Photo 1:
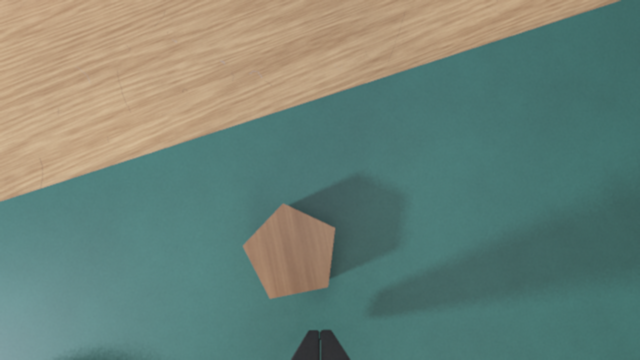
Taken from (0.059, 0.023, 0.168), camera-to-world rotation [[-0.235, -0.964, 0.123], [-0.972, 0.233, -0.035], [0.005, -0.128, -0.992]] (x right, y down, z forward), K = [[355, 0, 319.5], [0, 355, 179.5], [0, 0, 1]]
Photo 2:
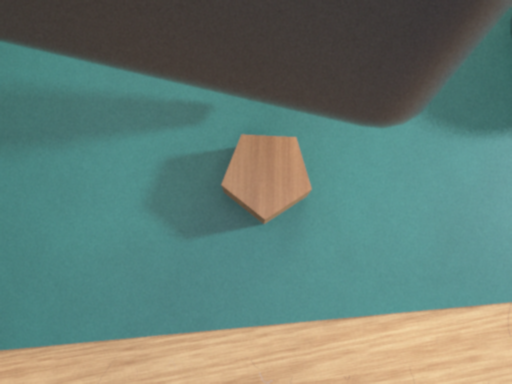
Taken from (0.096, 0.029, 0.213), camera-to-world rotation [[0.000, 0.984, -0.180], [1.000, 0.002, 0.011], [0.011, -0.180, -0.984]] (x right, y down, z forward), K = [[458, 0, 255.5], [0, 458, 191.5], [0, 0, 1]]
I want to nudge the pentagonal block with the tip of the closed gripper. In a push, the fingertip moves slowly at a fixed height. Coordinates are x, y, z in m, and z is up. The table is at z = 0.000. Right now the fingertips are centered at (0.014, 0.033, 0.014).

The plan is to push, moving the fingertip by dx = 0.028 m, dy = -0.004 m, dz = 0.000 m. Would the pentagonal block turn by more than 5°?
Yes.

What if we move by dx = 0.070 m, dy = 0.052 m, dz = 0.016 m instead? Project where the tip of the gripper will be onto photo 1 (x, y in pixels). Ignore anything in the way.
(148, 201)

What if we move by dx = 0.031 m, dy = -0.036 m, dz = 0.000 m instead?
(384, 246)
